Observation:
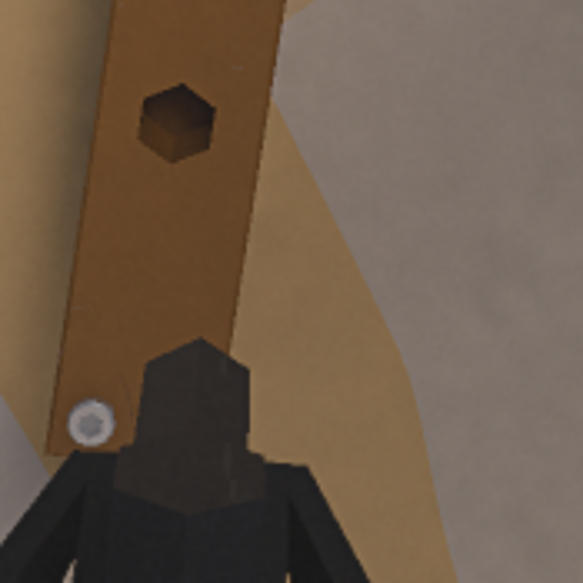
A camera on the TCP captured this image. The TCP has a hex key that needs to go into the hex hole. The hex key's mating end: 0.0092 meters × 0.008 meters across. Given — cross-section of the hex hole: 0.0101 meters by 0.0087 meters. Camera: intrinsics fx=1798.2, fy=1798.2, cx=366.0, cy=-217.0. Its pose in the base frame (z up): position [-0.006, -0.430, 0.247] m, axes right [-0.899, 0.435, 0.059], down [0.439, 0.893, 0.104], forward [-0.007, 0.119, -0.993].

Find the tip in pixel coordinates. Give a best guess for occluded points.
(195, 391)
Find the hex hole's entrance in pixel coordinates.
(176, 123)
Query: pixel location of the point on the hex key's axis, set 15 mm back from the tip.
(187, 488)
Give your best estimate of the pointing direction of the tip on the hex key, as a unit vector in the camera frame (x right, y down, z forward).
[-0.06, -0.10, 0.99]
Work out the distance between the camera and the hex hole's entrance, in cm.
22.0 cm
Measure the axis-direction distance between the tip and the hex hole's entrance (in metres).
0.077 m
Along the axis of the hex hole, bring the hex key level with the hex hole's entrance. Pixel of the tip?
(218, 106)
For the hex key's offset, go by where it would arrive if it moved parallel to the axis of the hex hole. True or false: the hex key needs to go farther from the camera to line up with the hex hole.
True
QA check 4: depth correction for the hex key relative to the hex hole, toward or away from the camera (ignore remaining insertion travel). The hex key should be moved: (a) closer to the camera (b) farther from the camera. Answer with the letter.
b
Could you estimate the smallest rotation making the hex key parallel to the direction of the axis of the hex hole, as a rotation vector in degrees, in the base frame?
[0, 0, 0]
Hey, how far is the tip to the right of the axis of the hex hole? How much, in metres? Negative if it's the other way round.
0.005
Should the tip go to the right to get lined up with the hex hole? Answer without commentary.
no
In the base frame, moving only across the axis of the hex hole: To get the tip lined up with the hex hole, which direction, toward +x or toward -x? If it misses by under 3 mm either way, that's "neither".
+x
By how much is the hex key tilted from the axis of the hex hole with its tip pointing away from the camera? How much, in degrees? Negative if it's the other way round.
0
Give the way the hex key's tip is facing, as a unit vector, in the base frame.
[0.00, 0.00, -1.00]
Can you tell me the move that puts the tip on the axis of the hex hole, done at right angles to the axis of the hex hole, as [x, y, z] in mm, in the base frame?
[5.4, -0.4, 0.0]
